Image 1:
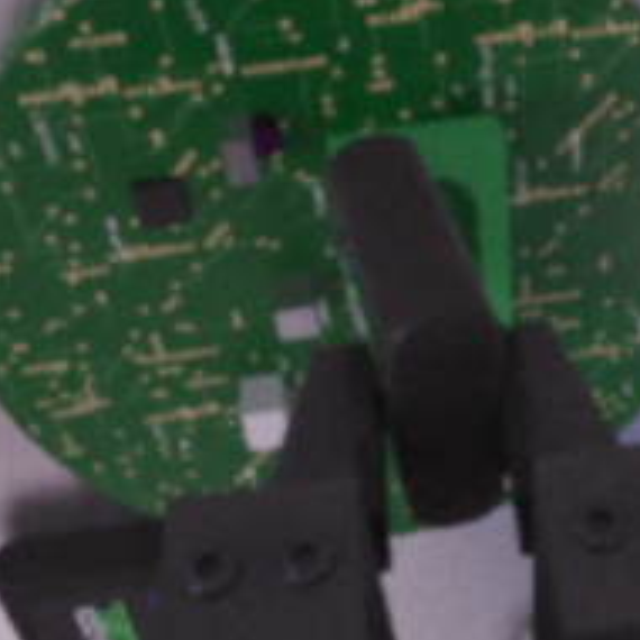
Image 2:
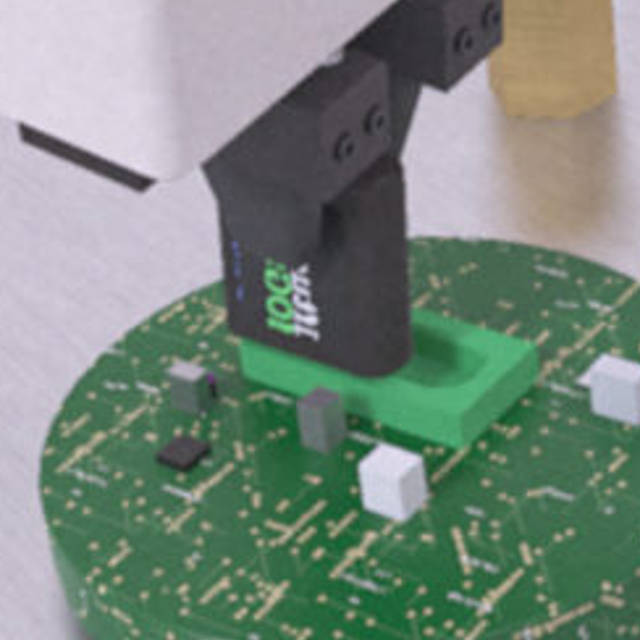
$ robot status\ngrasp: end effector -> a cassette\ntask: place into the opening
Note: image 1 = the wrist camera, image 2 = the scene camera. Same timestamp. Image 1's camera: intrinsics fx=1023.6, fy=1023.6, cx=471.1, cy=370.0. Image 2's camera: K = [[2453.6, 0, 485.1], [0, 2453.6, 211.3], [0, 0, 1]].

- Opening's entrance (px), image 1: (432,291)
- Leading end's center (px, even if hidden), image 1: (384,246)
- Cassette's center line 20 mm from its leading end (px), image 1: (418,336)
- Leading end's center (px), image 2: (318,343)
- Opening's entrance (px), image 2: (386,343)
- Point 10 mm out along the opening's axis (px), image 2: (379,295)
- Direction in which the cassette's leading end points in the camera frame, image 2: [0.02, 0.89, 0.45]
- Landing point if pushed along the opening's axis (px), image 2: (319,346)
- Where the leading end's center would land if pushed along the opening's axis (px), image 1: (383,243)
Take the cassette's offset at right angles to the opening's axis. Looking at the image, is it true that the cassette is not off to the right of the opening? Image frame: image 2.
Yes
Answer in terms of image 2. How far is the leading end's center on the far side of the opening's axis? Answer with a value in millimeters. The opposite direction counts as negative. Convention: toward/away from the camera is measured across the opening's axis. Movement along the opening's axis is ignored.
2
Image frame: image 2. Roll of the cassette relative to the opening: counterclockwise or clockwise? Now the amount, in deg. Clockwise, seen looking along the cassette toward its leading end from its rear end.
0 degrees
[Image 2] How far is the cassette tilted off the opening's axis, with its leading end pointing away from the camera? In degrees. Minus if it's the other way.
-4
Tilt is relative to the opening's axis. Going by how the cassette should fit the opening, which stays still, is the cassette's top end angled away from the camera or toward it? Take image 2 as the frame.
The top end is angled 4 degrees away from the camera.
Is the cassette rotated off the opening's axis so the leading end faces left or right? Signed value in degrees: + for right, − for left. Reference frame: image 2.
-4
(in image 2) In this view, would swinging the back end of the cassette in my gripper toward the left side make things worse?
No
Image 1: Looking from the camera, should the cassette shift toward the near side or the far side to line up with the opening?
Far side
